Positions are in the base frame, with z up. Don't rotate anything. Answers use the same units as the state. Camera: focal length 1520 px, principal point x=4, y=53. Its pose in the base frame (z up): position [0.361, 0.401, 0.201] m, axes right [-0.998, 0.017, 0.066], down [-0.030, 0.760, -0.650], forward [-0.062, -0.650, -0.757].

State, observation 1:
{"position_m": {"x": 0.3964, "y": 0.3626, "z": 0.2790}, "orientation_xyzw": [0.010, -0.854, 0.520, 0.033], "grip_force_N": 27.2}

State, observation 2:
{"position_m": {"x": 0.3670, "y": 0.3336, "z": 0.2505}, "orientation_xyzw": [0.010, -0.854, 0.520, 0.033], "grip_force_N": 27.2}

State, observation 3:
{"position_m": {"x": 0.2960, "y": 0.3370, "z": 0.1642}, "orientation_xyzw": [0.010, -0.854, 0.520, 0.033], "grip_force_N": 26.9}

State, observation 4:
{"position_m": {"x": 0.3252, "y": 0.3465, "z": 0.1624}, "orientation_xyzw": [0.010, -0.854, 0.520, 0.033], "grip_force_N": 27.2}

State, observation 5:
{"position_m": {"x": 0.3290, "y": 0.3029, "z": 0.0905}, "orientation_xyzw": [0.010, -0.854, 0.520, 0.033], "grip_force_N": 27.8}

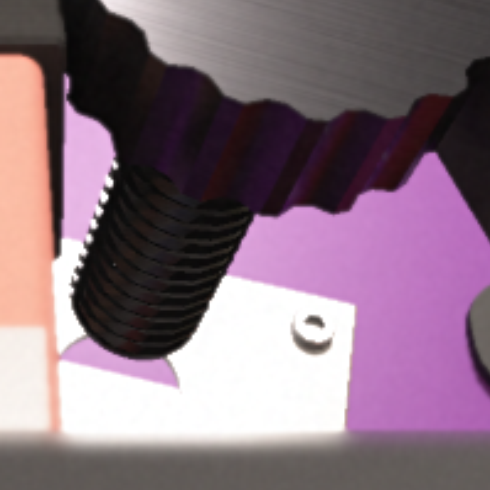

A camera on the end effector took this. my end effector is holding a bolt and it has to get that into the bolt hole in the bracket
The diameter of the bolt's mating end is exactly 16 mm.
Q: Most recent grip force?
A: 27.8 N

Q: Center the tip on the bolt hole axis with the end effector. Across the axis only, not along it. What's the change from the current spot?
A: {"x": 0.0000, "y": 0.0011, "z": 0.0000}

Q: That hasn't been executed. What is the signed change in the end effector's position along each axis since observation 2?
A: {"x": -0.0380, "y": -0.0307, "z": -0.1600}

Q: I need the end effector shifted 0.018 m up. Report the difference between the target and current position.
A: {"x": 0.0000, "y": 0.0000, "z": 0.0180}
